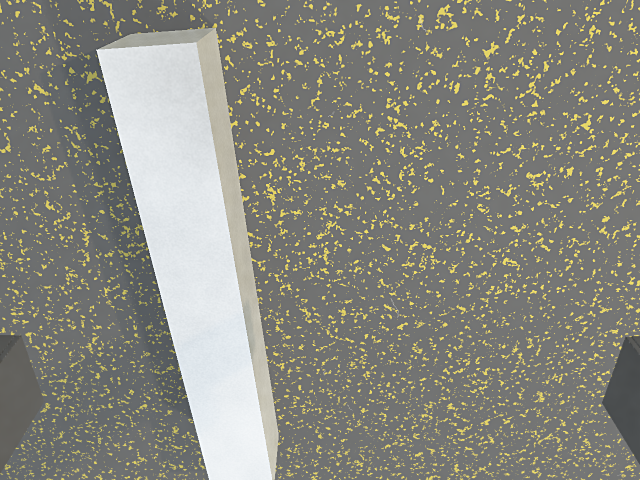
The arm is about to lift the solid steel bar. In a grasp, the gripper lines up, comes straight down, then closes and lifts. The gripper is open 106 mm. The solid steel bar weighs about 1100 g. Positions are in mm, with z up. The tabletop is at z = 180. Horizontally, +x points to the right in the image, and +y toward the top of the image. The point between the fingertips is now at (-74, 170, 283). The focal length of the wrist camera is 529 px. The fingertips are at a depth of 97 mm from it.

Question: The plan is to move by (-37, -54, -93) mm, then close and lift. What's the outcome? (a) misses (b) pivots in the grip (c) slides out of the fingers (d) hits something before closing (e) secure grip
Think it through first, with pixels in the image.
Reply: Open fingertips: (90, 306) and (364, 306)
Their height above the table: 10 mm
Way in: clear.
The fingers overlap it by 19 mm from their tips.
Width at the pads: 27 mm
Once gripped, the pads press on it head-on.
Weight: about 1100 g
Center of mass: (213, 297), 7 mm horizontally from the middle of where it's gripped
The pads can hold that.
Answer: e
